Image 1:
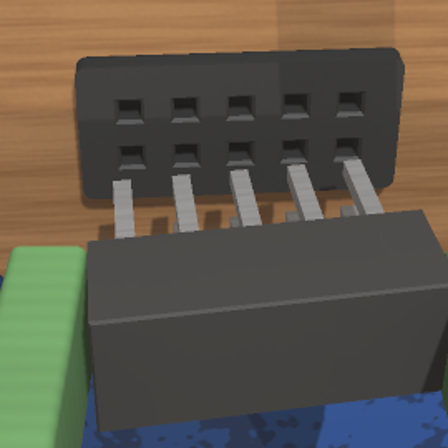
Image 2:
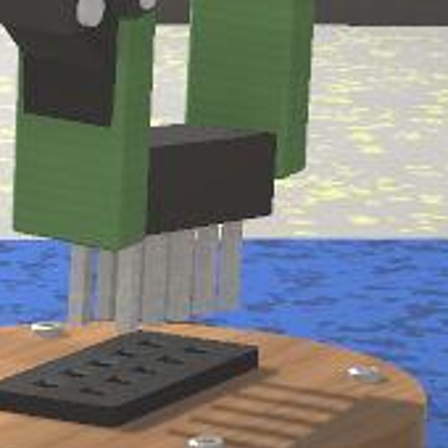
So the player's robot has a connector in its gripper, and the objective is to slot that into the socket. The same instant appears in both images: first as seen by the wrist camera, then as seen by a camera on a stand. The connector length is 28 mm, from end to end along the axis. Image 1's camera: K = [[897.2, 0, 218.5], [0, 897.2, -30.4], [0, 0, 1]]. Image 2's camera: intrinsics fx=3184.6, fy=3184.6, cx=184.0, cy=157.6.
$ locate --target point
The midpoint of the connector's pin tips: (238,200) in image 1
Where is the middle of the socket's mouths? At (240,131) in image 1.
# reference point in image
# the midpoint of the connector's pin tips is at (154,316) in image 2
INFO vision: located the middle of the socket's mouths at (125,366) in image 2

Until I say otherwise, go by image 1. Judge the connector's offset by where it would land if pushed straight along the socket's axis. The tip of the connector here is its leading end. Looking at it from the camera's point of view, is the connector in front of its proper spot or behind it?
behind

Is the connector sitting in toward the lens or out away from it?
out

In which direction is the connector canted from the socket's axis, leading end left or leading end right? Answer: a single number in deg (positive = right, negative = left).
-4

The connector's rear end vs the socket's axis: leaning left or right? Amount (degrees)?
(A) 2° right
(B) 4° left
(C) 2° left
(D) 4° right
D
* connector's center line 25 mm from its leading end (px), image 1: (272,341)
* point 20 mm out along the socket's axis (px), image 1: (253,224)
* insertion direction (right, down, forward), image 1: [-0.06, -0.42, 0.90]
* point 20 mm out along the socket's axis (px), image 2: (127,237)
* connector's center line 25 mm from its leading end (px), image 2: (164,152)
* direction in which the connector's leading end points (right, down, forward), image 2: [-0.06, 0.99, 0.10]
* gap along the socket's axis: 9 mm
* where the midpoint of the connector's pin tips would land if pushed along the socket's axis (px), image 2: (154,372)
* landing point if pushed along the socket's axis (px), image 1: (234,162)

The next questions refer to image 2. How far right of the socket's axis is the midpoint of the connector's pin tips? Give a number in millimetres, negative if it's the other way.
4
